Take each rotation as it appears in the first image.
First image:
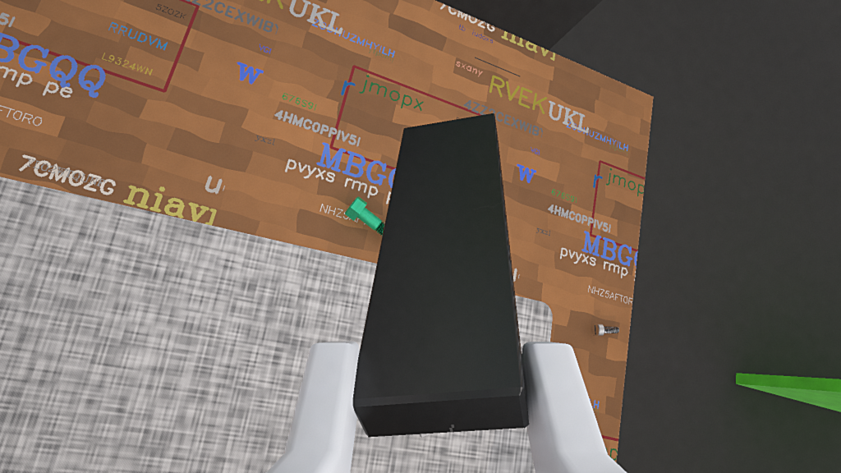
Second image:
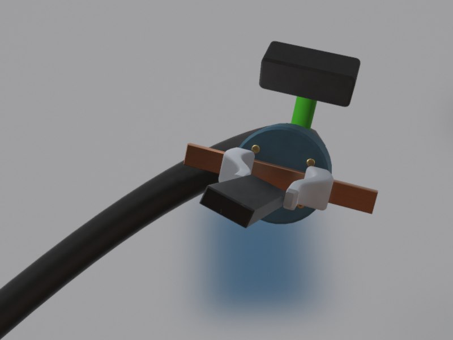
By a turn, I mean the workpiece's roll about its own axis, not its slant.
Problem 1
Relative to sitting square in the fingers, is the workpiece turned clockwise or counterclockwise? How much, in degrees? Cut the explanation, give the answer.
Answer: 12.1 degrees counterclockwise

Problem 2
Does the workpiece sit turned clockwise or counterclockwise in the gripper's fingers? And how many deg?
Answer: 12.1 degrees counterclockwise
